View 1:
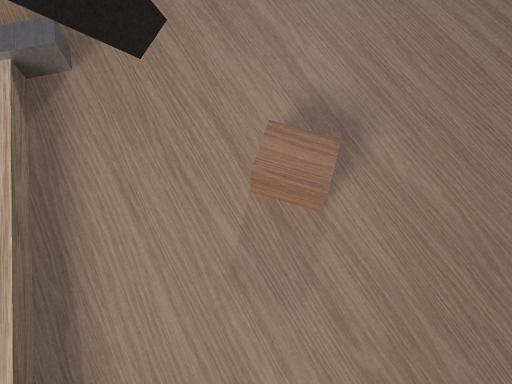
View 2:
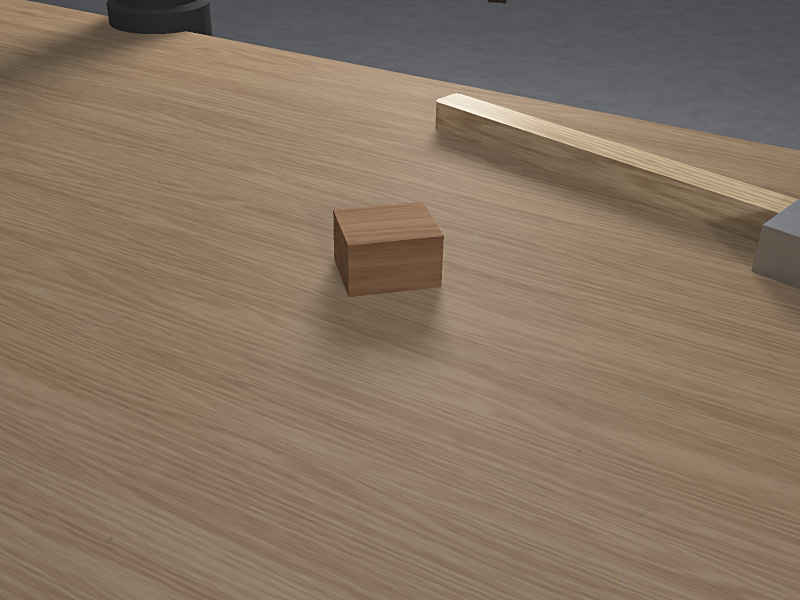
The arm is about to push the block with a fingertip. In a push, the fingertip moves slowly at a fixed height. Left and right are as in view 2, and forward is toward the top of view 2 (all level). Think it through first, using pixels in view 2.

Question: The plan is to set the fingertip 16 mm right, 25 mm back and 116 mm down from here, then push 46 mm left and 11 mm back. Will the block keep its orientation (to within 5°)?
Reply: Center of mass: (386, 248)
Path: (515, 248) to (423, 258)
The line of the push goes through the center of mass.
That leaves almost no lever to turn it.
Answer: Yes
